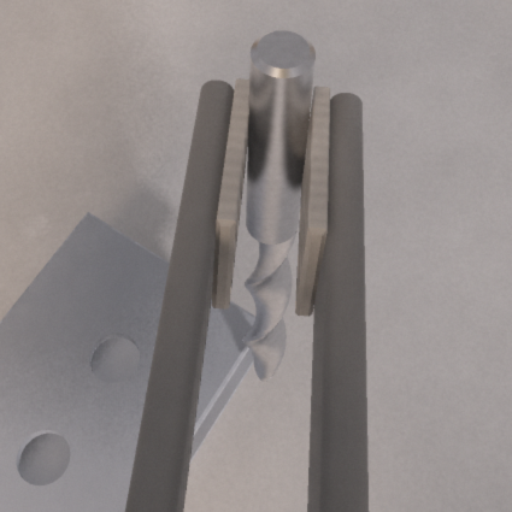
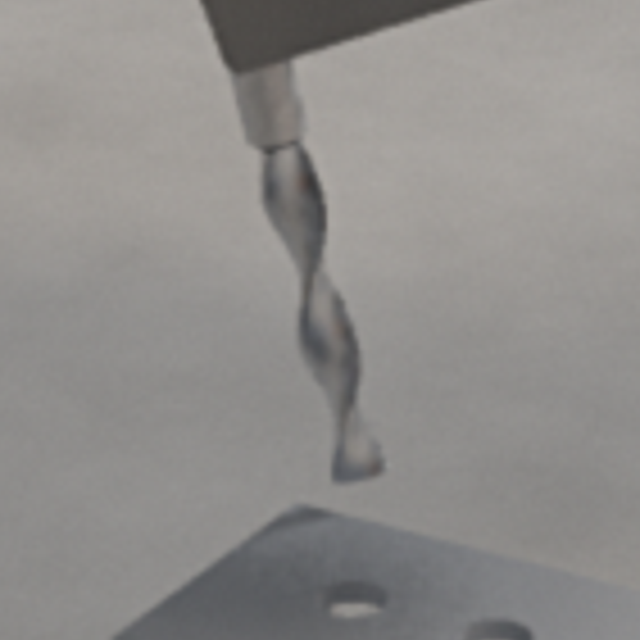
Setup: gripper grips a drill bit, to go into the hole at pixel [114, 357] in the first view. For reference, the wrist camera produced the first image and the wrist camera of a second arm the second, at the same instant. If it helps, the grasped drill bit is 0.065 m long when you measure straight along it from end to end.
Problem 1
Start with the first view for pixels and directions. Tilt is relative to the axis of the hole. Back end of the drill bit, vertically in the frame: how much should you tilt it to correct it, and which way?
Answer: 11°, down
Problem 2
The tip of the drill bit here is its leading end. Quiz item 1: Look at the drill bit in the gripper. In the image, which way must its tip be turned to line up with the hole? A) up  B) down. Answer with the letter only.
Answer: A
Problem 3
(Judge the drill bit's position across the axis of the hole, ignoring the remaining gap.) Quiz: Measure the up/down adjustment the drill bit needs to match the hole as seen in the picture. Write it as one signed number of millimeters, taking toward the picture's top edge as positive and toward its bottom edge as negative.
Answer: +0.8 mm
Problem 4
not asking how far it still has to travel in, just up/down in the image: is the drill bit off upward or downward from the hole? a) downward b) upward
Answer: a
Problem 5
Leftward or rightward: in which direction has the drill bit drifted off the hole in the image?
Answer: Rightward
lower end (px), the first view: [263, 362]
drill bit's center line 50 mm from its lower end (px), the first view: [276, 149]
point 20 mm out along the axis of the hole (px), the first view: [99, 317]
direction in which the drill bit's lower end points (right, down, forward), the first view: [-0.07, 0.67, 0.74]
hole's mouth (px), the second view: [351, 598]
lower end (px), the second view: [360, 475]
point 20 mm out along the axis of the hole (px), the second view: [346, 406]
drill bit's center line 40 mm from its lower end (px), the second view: [268, 97]
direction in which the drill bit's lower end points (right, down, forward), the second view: [0.18, 0.79, 0.58]
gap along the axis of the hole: 2.8 mm
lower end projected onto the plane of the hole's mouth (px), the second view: [360, 499]
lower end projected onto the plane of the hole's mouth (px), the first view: [262, 366]
